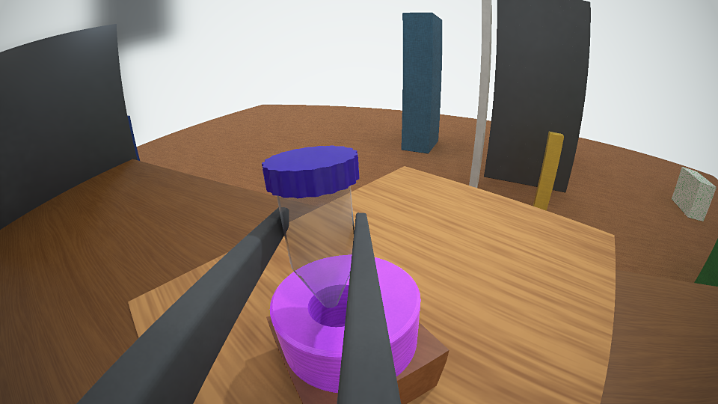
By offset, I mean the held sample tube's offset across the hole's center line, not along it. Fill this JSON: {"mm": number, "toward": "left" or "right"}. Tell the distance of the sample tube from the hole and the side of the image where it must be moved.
{"mm": 3.4, "toward": "right"}
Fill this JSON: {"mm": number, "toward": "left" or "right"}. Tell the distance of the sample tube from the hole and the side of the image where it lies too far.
{"mm": 3.4, "toward": "left"}
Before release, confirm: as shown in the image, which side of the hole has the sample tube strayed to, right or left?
Left
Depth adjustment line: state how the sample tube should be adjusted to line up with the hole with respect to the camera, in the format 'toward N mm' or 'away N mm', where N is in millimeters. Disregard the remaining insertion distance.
away 3.3 mm
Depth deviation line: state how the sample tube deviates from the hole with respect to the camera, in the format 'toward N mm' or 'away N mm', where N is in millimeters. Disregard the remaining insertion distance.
toward 3.3 mm
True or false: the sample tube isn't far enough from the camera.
True
